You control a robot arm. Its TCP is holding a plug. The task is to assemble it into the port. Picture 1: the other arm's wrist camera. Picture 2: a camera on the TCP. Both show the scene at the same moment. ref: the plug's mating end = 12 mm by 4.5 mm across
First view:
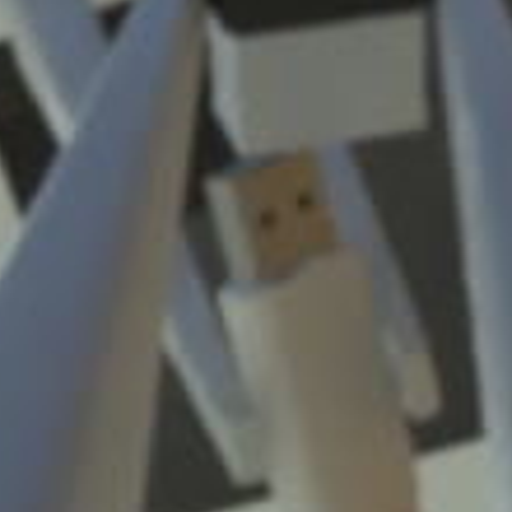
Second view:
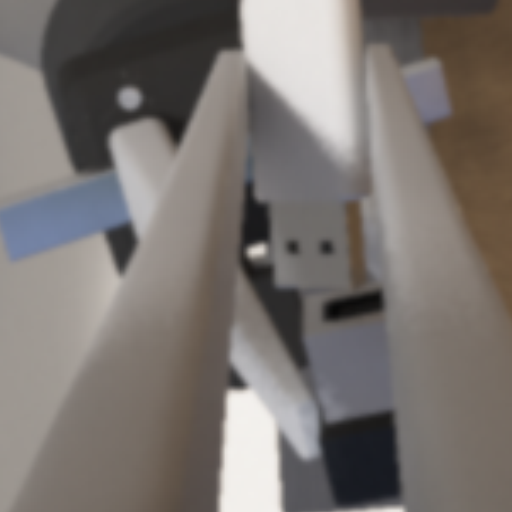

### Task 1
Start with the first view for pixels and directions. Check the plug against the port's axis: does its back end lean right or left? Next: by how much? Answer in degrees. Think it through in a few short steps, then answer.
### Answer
Tip at (259, 159)
30 mm back along its center line: (330, 422)
If it were straight, that would be at (272, 401)
The difference has a component of 57.0 px right
At about 9.09 px/mm, that's 57.0 / 9.09 = 6.3 mm
Its back end leans asin(6.3 / 30) = 12° that way, so its tip points left
Answer: right, 12°
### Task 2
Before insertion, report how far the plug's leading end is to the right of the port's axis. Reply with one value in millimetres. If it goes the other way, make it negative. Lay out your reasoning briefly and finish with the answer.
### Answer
Tip at (259, 159), port at (318, 118)
Gap along the axis ≈ 4.7 mm
Pushed straight in, it lands at (257, 120)
Its miss has a component of 61.4 px left
Scale that way ≈ 9.46 px/mm
Offset = 61.4 / 9.46 = 6.5 mm
Answer: -6.5
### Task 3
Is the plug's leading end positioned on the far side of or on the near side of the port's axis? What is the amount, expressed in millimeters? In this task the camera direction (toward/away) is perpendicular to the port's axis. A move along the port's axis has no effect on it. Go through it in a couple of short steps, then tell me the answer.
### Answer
Tip at (259, 159), port at (318, 118)
Gap along the axis ≈ 4.7 mm
Pushed straight in, it lands at (257, 120)
Its miss has a component of 1.1 px to the far side
Scale that way ≈ 4.12 px/mm
Offset = 1.1 / 4.12 = 0.3 mm
Answer: far side, 0.3 mm
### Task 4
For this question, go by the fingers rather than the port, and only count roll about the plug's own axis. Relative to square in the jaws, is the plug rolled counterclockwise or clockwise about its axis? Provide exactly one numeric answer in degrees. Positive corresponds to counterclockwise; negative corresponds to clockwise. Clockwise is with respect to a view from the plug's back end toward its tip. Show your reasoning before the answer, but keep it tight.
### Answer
Across its tip, its midline runs from (216, 179) to (300, 140)
Square in the fingers, that would run from (205, 176) to (312, 143)
So it's rolled about 29° clockwise
Answer: -29
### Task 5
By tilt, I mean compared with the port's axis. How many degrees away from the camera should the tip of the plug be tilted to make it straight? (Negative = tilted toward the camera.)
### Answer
-13°
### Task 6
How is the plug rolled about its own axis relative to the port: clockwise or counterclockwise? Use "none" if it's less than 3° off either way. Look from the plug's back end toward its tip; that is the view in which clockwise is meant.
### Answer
clockwise
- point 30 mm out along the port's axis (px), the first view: (328, 363)
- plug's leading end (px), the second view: (321, 286)
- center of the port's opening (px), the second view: (373, 302)
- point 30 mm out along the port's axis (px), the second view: (322, 98)
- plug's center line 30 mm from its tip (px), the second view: (304, 65)
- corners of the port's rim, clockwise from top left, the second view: (328, 302), (418, 283), (420, 301), (328, 320)
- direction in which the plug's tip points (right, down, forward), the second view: [0.08, 1.00, -0.02]
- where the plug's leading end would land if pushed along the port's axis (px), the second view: (329, 317)
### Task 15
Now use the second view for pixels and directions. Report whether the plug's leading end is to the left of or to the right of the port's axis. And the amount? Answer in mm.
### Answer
left, 6.4 mm
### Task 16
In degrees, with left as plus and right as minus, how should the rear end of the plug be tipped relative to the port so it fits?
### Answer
+10°
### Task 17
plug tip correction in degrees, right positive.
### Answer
10
